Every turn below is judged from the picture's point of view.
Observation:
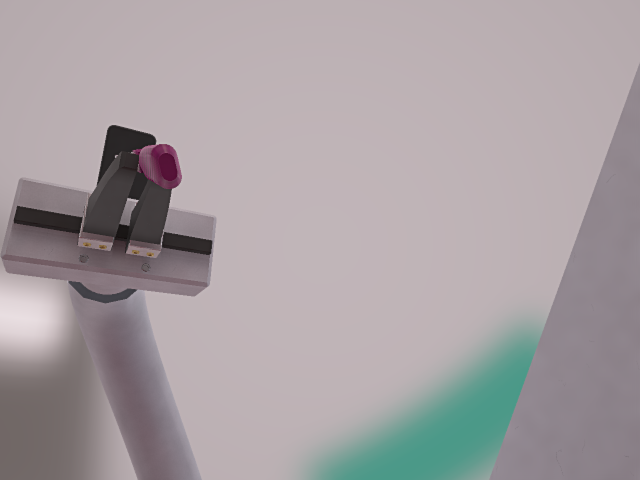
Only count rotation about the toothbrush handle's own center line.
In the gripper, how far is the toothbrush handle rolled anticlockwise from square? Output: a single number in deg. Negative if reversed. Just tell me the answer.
24

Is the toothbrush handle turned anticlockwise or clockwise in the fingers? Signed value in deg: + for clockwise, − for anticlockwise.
-24
